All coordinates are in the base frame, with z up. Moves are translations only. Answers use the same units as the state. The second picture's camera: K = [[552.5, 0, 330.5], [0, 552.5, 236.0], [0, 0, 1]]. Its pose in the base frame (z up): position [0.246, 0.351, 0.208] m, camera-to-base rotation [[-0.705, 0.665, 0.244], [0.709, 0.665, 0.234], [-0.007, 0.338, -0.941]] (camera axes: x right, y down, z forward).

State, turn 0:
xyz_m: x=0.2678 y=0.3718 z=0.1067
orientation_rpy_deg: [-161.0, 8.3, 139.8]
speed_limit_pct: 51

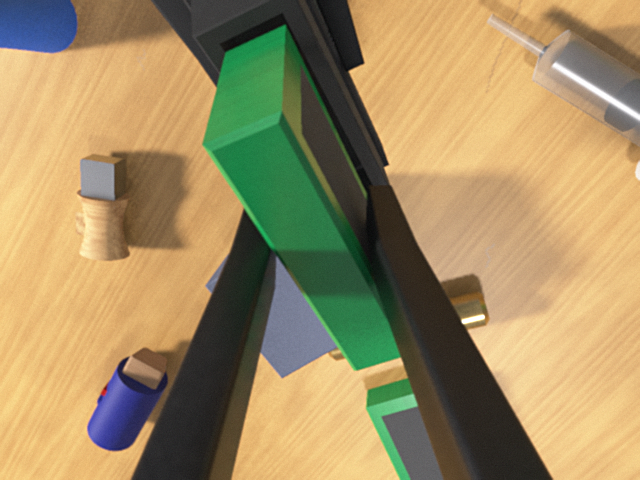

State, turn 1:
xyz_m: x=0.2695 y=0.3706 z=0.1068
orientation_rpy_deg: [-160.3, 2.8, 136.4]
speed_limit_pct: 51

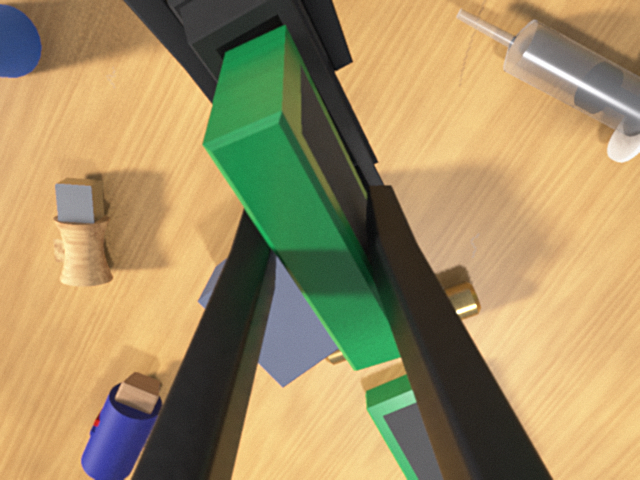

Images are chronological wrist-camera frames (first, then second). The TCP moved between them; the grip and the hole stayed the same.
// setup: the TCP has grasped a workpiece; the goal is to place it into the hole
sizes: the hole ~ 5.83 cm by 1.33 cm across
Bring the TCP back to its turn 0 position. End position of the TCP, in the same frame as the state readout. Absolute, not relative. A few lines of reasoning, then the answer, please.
Now at x=0.2695 y=0.3706 z=0.1068
Move by x=-0.0017 y=0.0012 z=-0.0001
x: 0.2695 - 0.0017 = 0.2678
y: 0.3706 + 0.0012 = 0.3718
z: 0.1068 - 0.0001 = 0.1067
Answer: x=0.2678 y=0.3718 z=0.1067
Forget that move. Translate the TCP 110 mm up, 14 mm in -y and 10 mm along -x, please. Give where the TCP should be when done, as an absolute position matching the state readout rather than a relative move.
x=0.2595 y=0.3566 z=0.2168
